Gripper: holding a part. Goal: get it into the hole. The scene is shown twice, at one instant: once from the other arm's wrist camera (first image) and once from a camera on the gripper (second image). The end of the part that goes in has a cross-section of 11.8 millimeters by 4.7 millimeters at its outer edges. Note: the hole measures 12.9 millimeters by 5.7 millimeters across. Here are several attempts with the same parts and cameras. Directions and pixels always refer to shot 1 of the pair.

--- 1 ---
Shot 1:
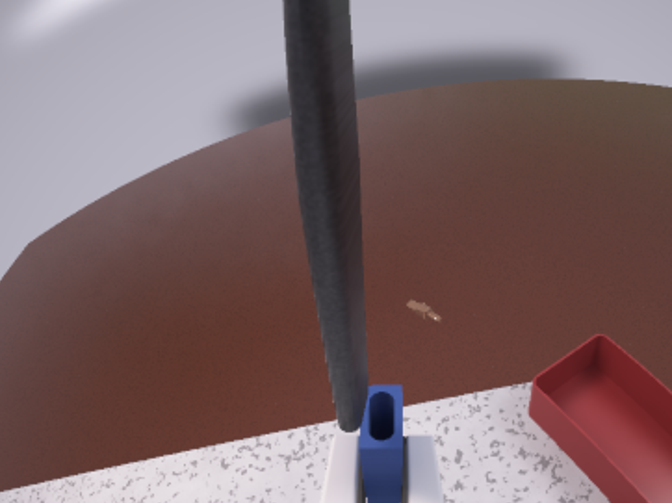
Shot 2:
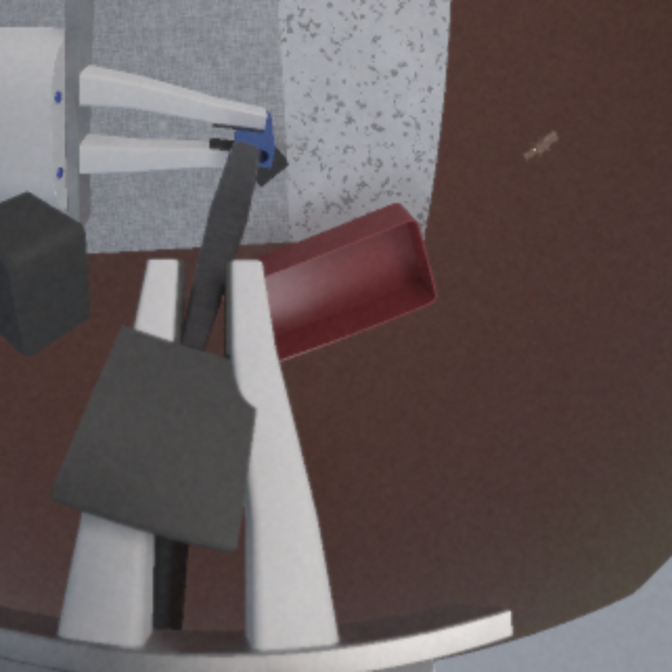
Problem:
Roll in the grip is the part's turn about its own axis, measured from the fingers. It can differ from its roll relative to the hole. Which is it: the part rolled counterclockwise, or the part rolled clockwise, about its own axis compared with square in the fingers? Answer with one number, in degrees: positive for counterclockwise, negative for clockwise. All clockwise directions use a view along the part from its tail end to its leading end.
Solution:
-15

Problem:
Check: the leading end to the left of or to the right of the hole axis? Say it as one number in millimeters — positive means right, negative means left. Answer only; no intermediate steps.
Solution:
-5.7

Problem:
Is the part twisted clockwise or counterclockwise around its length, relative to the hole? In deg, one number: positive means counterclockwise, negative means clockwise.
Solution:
-9

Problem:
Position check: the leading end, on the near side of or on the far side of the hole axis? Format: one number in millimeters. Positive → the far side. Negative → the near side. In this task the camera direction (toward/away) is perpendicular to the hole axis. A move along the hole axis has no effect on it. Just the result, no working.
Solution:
-2.6
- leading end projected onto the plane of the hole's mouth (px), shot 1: (356, 427)
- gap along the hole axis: 4.8 mm

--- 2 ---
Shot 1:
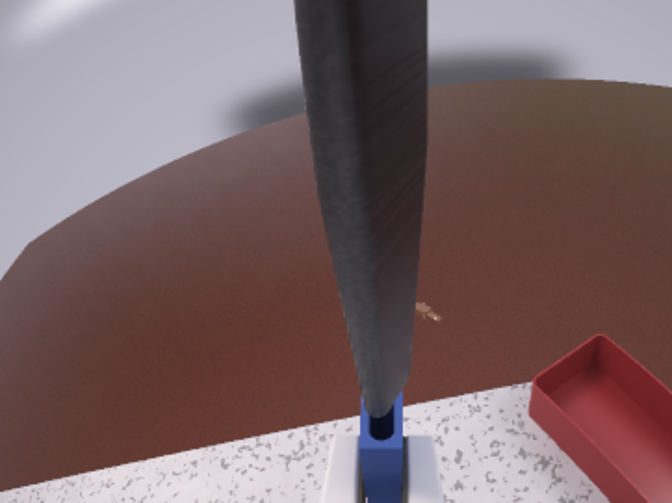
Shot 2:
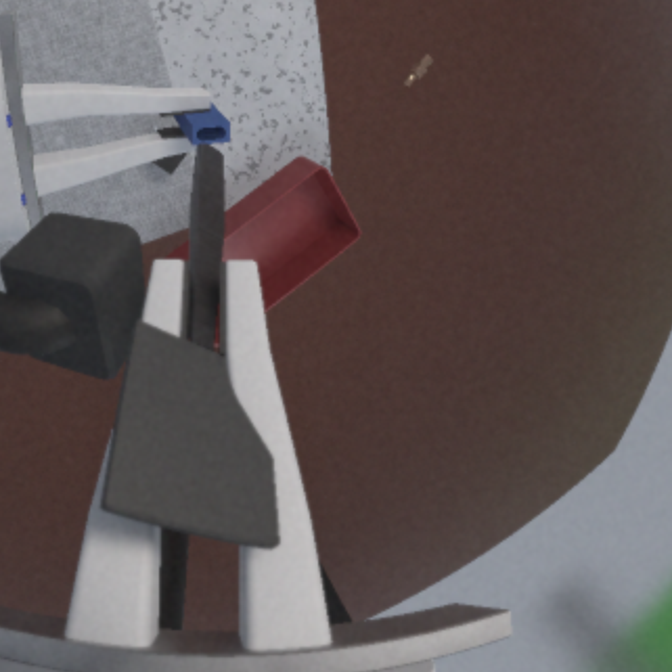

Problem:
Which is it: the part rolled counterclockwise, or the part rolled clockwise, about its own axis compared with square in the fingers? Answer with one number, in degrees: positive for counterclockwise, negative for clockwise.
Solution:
-30

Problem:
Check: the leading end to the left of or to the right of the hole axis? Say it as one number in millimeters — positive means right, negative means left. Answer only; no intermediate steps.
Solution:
1.4

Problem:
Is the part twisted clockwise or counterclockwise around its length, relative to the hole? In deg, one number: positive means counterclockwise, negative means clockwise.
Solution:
-30

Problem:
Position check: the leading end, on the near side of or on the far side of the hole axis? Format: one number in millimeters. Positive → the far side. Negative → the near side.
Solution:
-4.0
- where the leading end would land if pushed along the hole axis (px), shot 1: (388, 430)
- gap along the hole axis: 12.6 mm

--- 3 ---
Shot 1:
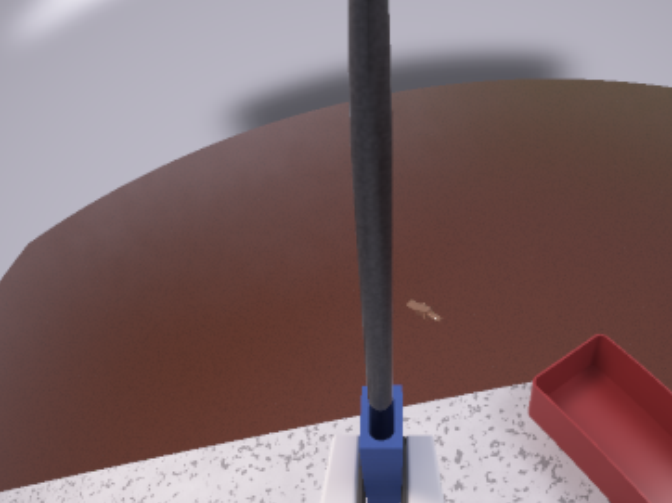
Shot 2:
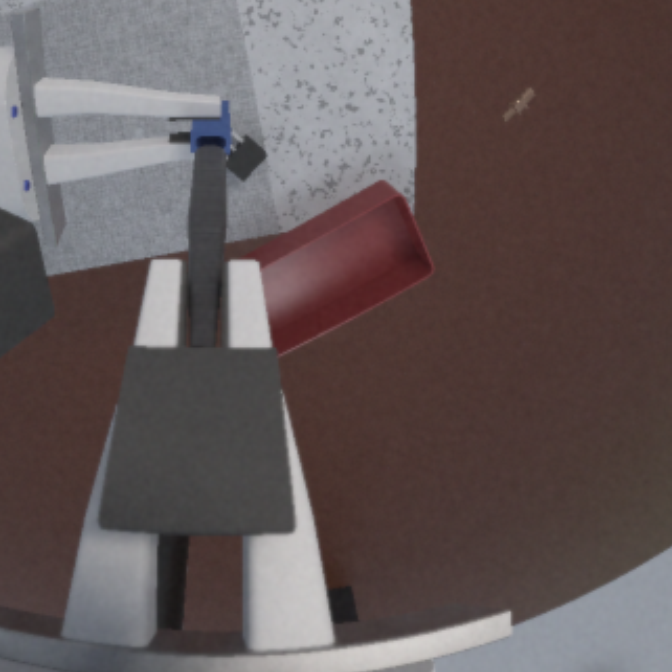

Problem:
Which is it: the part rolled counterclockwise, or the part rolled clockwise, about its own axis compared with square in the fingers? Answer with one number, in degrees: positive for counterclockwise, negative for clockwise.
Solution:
0

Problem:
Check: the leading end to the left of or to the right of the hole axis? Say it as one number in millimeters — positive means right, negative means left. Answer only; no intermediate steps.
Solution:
0.0

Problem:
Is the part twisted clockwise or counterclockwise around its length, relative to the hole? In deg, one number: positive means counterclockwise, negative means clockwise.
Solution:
0

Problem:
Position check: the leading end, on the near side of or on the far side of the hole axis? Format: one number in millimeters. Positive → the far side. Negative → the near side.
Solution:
0.0
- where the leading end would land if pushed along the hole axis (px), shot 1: (381, 415)
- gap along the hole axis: 7.0 mm

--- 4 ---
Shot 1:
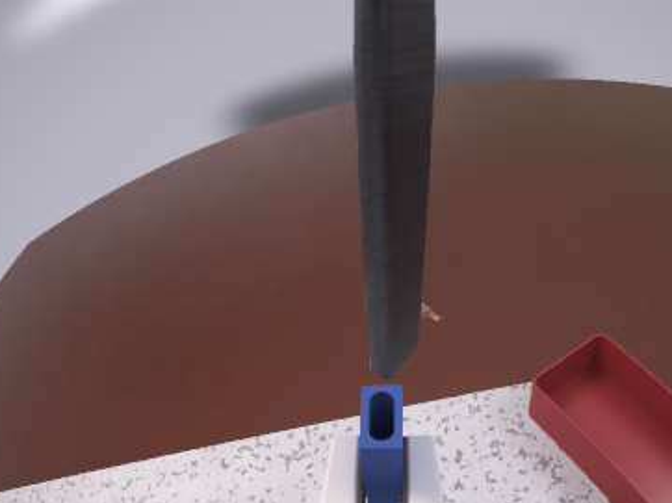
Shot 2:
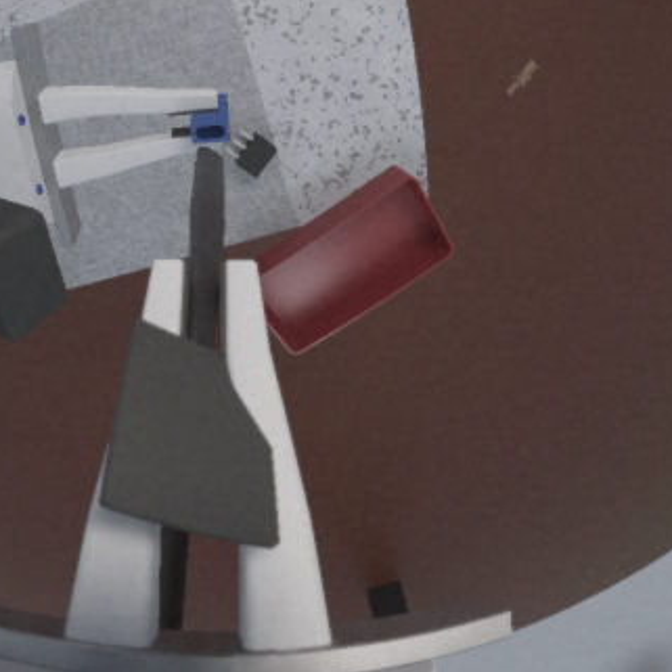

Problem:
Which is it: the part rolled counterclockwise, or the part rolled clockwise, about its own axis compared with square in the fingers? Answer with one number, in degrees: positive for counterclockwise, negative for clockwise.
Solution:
-31

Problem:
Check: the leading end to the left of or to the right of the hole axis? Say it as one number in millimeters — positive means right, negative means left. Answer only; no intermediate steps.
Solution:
2.8

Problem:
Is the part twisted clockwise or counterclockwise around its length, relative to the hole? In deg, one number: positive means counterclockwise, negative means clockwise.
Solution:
-36

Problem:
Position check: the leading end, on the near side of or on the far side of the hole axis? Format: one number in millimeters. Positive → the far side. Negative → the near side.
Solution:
0.1
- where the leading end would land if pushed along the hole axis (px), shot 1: (394, 414)
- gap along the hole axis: 16.4 mm

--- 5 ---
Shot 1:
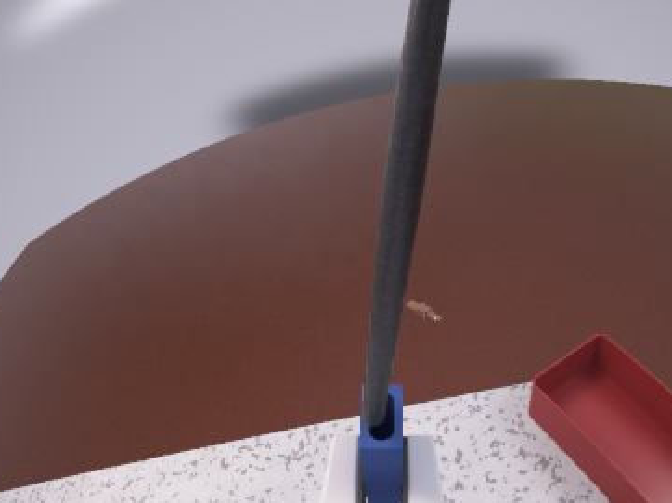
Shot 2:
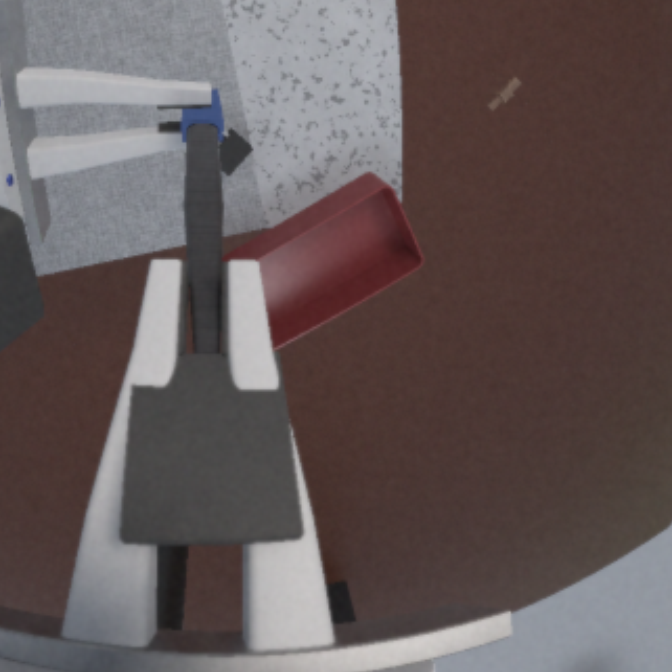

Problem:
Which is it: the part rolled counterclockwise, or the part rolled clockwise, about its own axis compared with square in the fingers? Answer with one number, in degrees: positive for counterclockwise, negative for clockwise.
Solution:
0

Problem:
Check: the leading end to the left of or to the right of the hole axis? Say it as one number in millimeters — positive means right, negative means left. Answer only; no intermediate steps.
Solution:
-2.0

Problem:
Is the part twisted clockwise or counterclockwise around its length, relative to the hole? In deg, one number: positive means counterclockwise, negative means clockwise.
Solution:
0

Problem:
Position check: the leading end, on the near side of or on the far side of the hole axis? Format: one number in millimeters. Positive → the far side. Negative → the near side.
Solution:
0.0
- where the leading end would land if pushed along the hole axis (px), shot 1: (372, 415)
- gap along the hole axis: 1.3 mm

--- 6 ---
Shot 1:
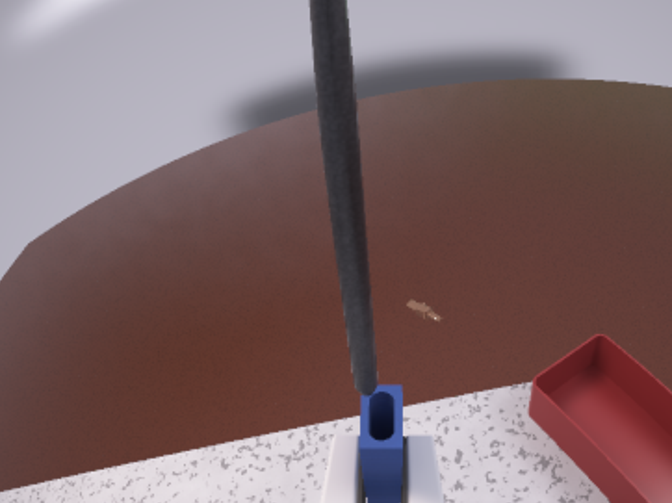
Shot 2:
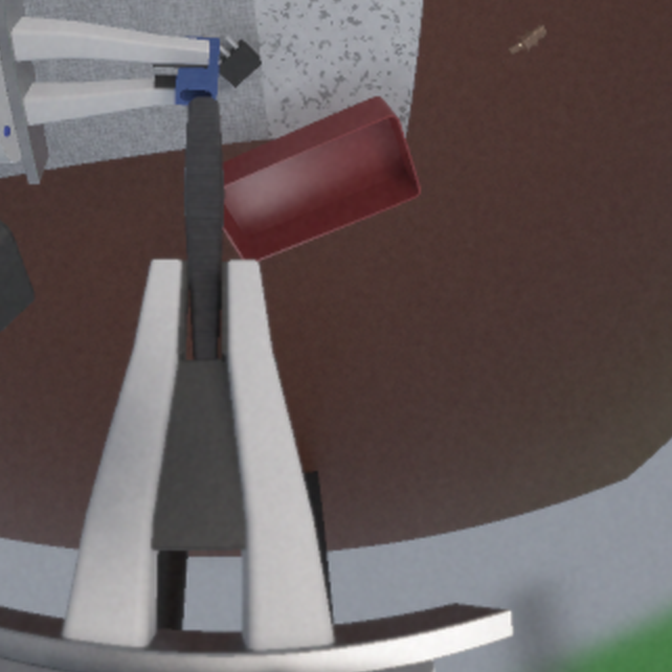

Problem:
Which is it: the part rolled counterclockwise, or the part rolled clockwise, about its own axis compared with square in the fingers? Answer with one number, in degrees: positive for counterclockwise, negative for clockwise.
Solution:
0

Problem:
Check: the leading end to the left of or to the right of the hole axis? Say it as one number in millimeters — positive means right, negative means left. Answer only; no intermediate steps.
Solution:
-2.7

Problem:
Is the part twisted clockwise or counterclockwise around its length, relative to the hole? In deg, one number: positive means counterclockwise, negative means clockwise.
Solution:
3

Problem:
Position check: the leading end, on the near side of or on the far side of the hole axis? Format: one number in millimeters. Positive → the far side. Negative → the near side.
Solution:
3.4
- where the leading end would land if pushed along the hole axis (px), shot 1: (368, 403)
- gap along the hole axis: 7.4 mm
